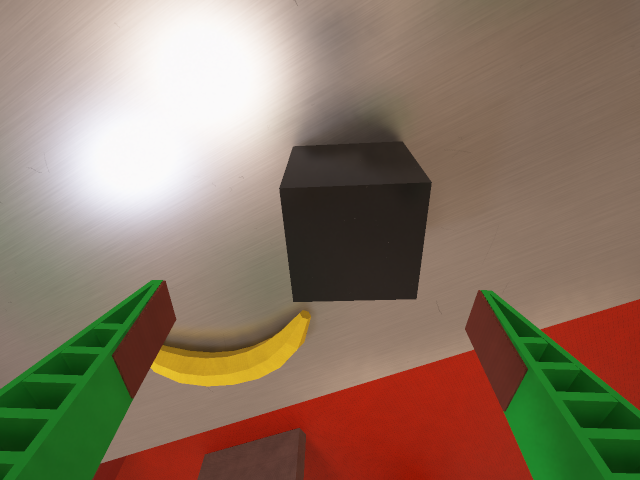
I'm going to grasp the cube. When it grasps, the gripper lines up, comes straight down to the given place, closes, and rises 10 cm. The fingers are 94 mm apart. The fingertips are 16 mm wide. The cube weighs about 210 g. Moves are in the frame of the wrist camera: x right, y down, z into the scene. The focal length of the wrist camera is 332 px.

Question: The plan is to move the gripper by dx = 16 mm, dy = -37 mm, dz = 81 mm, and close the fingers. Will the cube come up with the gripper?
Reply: Yes.

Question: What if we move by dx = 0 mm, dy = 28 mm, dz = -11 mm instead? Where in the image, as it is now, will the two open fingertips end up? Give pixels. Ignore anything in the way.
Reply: (153, 406) and (489, 418)

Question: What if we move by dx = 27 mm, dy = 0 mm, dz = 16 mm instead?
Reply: (266, 292) and (526, 300)

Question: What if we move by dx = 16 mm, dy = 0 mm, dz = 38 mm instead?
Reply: (249, 284) and (468, 291)

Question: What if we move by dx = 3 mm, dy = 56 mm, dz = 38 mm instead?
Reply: (217, 414) and (436, 422)

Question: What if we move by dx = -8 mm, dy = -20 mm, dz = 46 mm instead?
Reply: (198, 238) and (406, 244)
